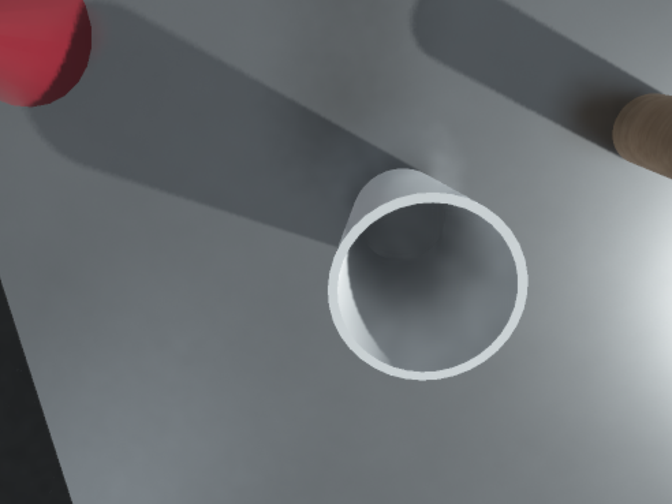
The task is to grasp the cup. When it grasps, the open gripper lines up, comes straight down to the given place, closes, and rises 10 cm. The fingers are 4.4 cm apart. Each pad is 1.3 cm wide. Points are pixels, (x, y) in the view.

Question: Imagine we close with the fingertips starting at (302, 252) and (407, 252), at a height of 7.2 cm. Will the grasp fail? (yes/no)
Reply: no
